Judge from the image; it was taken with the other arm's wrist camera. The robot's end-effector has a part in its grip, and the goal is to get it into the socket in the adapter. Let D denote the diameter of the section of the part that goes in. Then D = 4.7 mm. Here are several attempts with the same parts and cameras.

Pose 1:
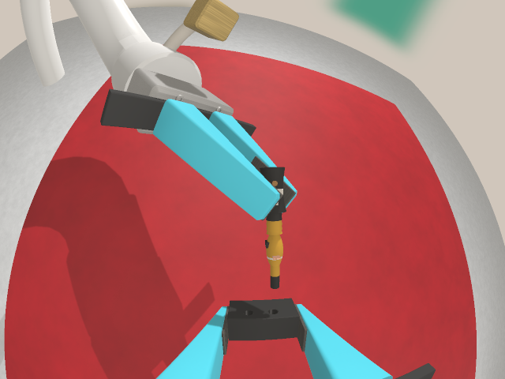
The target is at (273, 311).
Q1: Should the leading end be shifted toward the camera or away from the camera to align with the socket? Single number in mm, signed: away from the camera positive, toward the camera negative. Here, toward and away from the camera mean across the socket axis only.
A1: 5

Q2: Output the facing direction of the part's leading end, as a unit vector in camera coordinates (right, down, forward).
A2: [0.04, 1.00, 0.05]

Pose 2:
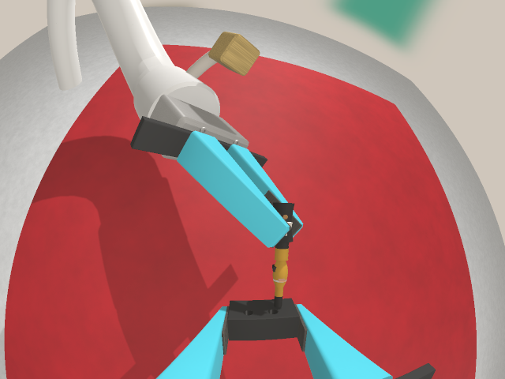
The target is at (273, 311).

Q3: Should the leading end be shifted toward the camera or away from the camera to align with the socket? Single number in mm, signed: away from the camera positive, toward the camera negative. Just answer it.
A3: -4

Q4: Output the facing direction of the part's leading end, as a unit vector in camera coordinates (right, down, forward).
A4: [-0.03, 1.00, -0.05]

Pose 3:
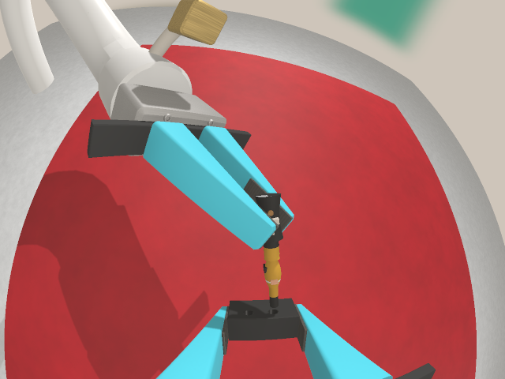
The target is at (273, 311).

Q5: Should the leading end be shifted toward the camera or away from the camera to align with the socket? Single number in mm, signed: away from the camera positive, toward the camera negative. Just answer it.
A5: 4

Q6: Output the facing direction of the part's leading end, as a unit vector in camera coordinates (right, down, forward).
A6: [0.08, 0.99, 0.11]

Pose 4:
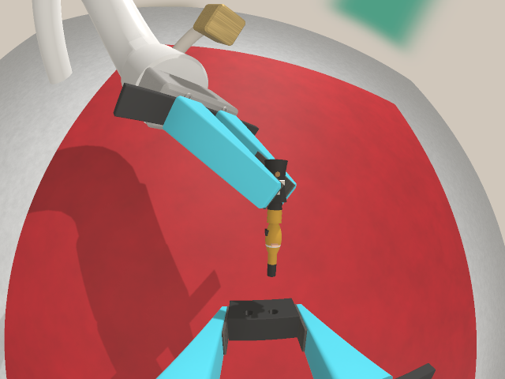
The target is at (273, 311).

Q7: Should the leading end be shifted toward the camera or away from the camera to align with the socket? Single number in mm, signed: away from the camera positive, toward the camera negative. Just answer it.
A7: -1

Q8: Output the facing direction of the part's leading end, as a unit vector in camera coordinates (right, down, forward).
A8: [-0.03, 1.00, 0.03]

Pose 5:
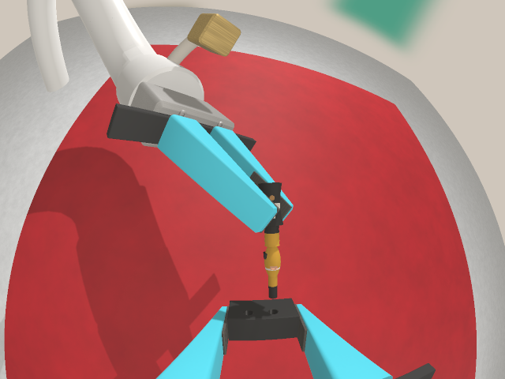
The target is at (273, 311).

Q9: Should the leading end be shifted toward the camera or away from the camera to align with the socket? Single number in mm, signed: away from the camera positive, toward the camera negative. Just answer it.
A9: 3

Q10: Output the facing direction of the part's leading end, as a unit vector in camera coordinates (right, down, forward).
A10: [0.04, 1.00, -0.03]

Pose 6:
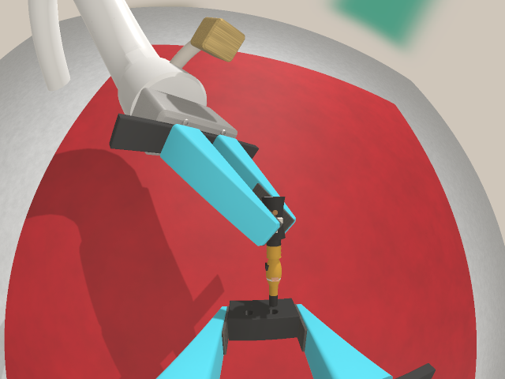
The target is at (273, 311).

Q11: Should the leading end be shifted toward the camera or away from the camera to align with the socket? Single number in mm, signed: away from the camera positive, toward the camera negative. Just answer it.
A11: 0

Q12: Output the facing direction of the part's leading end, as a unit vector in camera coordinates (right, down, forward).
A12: [0.02, 1.00, 0.01]
